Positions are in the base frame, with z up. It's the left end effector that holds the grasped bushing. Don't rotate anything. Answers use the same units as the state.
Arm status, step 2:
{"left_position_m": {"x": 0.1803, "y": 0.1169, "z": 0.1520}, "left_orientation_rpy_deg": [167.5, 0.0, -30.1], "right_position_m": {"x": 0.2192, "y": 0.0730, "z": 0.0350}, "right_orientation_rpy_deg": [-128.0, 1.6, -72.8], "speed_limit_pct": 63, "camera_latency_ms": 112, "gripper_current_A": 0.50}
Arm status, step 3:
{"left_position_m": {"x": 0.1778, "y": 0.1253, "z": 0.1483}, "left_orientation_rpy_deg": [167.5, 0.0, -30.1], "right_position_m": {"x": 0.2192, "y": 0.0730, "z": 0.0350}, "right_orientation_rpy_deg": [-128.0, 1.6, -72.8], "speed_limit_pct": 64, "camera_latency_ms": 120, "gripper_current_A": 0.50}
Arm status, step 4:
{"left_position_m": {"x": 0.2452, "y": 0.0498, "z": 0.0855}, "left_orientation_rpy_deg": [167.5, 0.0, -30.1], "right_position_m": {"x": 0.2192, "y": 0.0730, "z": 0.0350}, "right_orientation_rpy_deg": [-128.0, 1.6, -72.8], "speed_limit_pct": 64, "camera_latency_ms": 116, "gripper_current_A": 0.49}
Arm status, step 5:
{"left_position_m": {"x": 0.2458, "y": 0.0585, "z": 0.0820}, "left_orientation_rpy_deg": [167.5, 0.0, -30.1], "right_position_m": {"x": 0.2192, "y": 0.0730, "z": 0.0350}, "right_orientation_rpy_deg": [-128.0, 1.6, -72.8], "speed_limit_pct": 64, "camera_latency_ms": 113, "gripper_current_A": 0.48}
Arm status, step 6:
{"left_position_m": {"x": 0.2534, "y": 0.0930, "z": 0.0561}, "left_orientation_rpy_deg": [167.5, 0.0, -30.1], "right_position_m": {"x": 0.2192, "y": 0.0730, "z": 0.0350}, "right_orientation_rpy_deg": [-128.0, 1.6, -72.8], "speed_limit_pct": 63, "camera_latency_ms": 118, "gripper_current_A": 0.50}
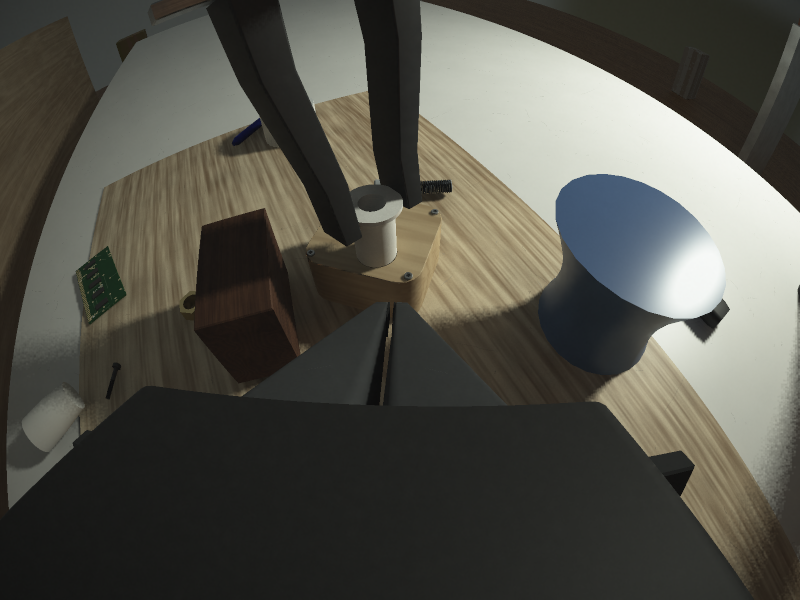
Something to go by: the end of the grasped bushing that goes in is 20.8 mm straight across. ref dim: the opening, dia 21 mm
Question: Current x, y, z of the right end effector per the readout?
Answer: {"x": 0.2192, "y": 0.0730, "z": 0.0350}
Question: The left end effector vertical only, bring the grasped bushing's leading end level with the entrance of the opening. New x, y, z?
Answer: {"x": 0.2534, "y": 0.0930, "z": 0.0559}
